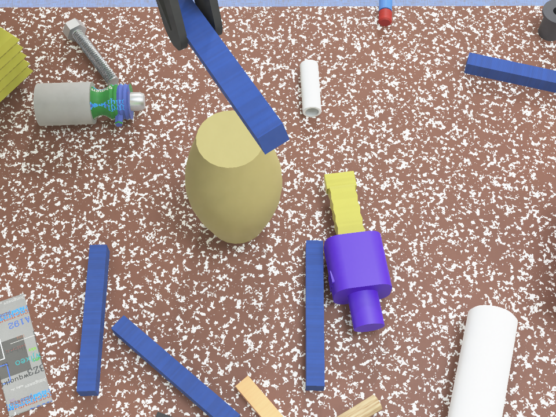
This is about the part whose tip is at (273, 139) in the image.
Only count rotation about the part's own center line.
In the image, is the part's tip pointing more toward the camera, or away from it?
Toward
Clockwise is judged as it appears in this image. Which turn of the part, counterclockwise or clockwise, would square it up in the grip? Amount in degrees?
Clockwise, 14°
